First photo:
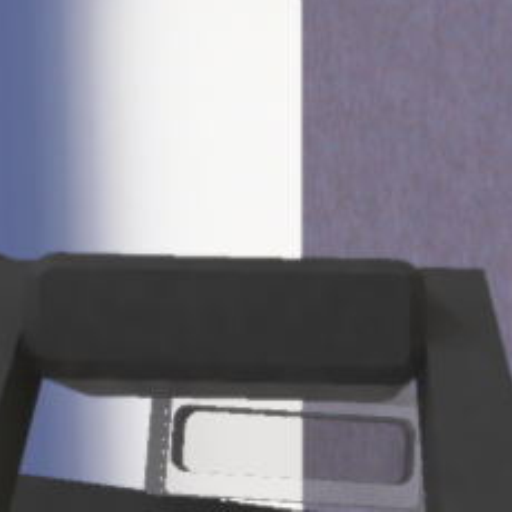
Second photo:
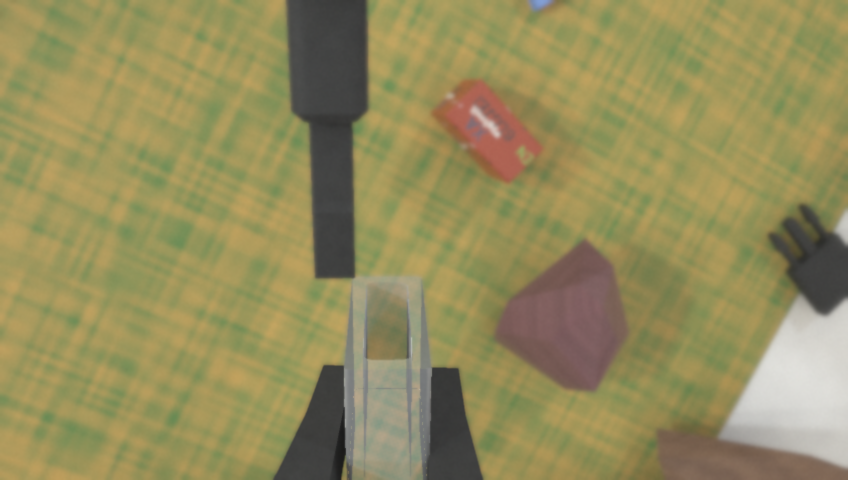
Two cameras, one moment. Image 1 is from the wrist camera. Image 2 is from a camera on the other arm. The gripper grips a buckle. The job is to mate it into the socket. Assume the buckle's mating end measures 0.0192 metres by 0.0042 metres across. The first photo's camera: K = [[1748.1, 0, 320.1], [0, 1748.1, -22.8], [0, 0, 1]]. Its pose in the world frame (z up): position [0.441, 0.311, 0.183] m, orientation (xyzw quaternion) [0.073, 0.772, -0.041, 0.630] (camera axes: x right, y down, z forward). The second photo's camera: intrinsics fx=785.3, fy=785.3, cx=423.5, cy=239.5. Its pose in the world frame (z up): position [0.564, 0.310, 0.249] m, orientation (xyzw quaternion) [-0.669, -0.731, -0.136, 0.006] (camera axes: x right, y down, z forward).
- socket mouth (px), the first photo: x=293, y=444
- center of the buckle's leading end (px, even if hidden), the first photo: x=246, y=363
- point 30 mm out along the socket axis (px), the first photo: x=290, y=434
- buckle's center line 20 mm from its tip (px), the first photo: x=236, y=343
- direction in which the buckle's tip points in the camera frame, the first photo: [-0.01, 0.28, 0.96]
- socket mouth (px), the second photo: x=387, y=317
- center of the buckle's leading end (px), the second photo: x=336, y=247
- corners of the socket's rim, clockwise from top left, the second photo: x=366, y=282, x=407, y=282, x=412, y=359, x=362, y=360
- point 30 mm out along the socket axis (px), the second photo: x=387, y=69
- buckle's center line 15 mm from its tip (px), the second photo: x=332, y=114
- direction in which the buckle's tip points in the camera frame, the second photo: [-0.02, 0.93, 0.37]
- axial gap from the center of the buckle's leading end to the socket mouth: 10.9 mm
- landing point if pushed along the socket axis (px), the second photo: x=338, y=333
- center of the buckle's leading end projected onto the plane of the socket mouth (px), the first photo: x=250, y=371

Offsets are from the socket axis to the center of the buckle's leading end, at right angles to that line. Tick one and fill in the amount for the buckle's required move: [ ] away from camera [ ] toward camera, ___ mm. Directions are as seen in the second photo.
Away from camera, 3.9 mm

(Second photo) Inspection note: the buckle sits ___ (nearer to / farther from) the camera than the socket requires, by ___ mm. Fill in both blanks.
Nearer to, 3.9 mm

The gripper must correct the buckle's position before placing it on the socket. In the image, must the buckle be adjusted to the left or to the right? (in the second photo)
To the right

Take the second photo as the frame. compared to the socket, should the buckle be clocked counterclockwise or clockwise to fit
clockwise

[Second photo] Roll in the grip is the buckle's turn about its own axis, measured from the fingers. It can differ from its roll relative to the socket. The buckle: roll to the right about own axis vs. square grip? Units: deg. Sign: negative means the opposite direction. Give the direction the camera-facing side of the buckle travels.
0
